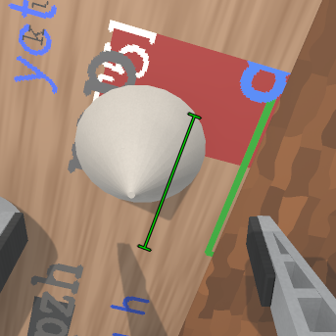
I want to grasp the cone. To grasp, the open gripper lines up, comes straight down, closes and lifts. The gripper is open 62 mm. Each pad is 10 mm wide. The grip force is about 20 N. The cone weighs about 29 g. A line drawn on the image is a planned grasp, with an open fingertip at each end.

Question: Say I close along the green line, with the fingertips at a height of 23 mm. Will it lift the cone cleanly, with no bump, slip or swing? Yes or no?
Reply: No
